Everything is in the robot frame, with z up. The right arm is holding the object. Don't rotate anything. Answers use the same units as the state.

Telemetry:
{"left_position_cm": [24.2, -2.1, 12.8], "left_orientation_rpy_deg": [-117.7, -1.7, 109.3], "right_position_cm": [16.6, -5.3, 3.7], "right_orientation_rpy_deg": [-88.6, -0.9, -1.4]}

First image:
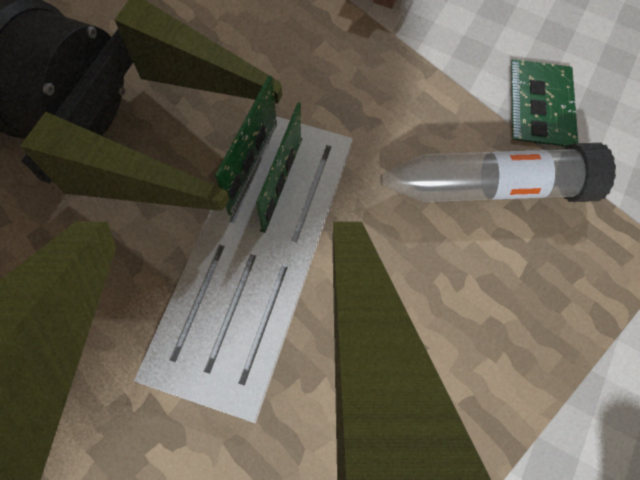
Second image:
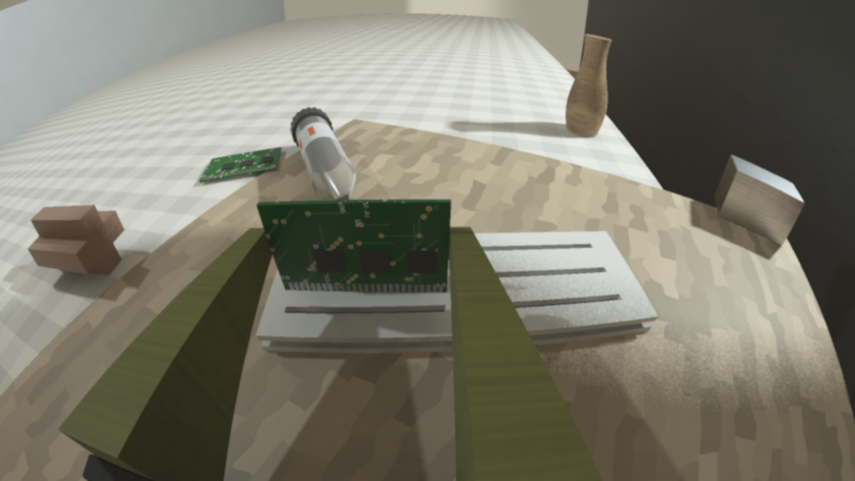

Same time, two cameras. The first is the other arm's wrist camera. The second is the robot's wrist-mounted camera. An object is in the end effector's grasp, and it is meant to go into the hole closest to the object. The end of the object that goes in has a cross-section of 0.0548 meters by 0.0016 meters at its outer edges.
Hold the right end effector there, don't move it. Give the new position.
[16.6, -5.3, 3.7]

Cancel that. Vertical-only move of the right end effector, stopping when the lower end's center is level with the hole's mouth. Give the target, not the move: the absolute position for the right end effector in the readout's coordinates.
[16.6, -5.3, 2.9]
